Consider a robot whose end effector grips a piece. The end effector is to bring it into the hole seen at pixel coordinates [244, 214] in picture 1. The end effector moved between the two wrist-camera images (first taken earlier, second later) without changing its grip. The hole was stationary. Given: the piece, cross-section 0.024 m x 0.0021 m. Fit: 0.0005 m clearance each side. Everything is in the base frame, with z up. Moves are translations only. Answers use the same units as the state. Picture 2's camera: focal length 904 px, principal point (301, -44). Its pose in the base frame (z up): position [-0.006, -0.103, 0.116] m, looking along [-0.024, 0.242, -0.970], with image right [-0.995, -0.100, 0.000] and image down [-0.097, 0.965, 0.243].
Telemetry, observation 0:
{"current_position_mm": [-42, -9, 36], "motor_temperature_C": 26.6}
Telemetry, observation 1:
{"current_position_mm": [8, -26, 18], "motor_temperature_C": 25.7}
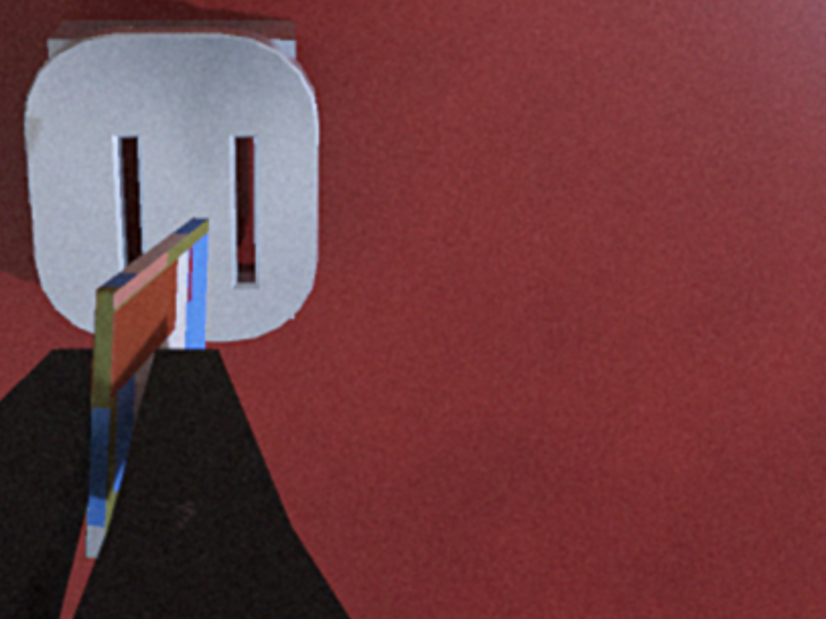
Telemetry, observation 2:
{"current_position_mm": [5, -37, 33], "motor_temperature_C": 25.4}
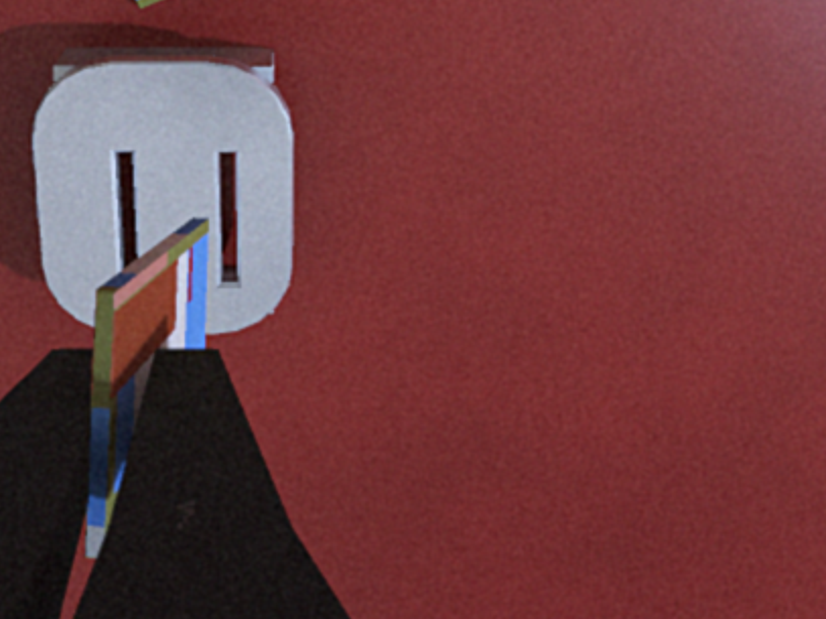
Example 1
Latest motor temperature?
25.4 C
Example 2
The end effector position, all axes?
[5, -37, 33]
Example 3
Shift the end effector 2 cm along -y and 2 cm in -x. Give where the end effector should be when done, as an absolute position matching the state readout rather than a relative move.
[-15, -57, 33]
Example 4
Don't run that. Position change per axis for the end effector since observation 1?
[-3, -11, 15]
